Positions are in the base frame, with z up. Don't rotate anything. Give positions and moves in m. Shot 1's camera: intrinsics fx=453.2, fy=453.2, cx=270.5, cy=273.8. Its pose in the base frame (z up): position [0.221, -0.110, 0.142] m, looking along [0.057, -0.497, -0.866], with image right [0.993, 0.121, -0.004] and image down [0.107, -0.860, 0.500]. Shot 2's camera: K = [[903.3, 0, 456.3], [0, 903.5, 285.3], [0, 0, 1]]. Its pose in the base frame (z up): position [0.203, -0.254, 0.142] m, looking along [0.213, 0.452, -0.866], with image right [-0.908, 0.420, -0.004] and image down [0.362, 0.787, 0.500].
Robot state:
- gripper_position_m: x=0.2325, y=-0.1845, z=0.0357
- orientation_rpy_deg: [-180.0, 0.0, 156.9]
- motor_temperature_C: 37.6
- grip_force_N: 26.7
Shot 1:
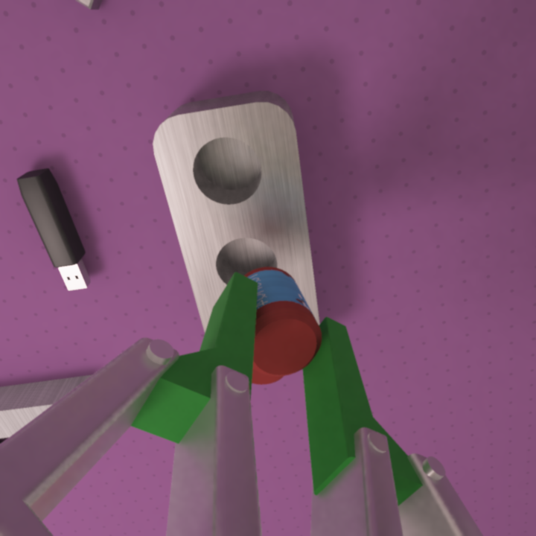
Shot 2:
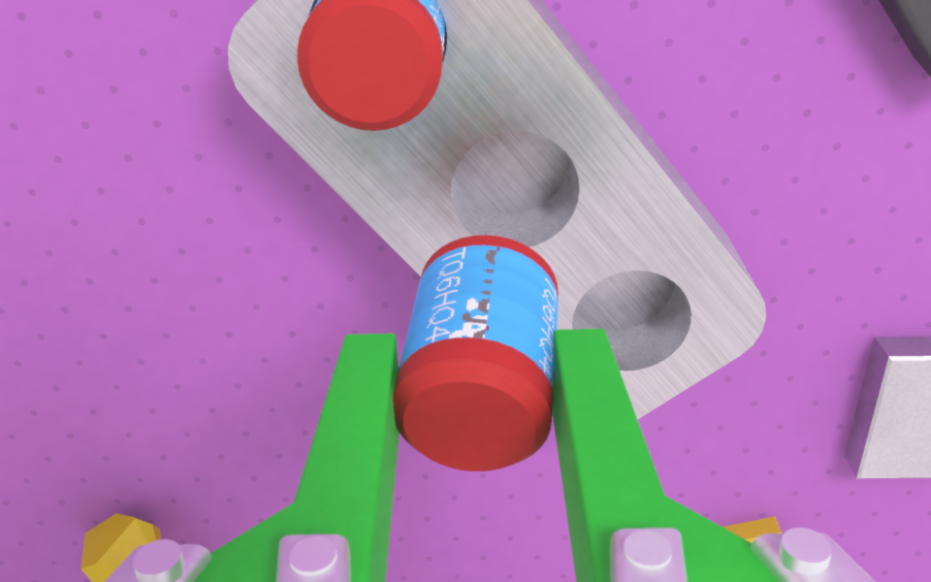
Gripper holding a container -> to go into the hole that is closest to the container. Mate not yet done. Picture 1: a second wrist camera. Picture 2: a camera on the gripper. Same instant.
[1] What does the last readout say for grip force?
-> 26.7 N
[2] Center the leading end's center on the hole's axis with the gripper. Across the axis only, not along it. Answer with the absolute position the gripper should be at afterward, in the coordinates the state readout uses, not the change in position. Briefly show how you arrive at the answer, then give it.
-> Now at x=0.2325, y=-0.1845, z=0.0357
Move by x=-0.0067, y=-0.0027, z=0.0000
x: 0.2325 - 0.0067 = 0.2258
y: -0.1845 - 0.0027 = -0.1872
z: 0.0357 + 0.0000 = 0.0357
=> x=0.2258, y=-0.1872, z=0.0357
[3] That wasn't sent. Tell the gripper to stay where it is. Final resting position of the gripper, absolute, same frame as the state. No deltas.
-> x=0.2325, y=-0.1845, z=0.0357
